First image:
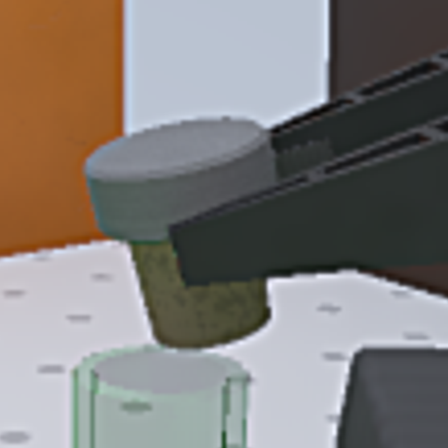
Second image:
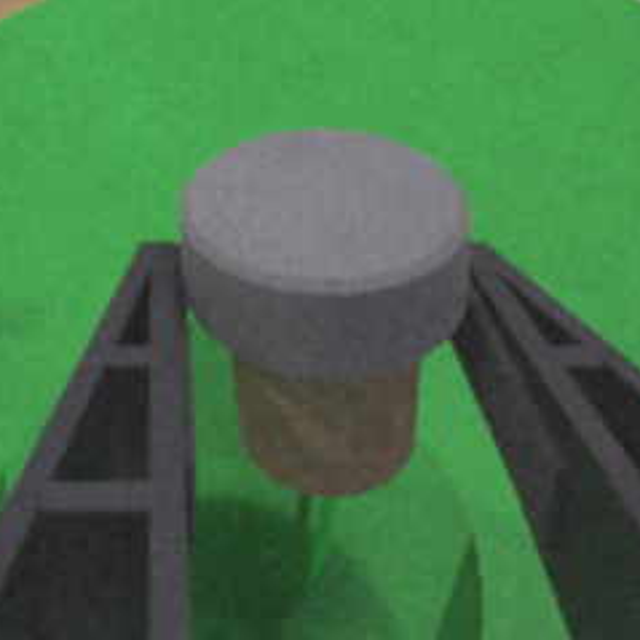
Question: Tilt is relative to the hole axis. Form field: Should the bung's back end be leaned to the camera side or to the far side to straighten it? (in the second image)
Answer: The back end should be leaned 12.0° to the camera side.

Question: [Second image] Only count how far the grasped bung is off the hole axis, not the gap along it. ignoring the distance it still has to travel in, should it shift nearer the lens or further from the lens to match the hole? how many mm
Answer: further from the lens, 7.6 mm

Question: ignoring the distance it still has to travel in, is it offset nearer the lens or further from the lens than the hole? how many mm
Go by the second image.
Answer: nearer the lens, 7.6 mm

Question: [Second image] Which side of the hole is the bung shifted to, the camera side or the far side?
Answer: The camera side, 7.6 mm.

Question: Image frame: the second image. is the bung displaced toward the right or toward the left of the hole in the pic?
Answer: toward the right

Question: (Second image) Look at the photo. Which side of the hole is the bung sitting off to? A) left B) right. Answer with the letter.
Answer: B

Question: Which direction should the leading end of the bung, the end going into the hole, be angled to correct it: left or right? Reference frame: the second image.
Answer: left

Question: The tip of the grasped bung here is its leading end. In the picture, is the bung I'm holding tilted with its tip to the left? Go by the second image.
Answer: No

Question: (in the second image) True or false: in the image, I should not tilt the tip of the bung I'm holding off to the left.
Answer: False
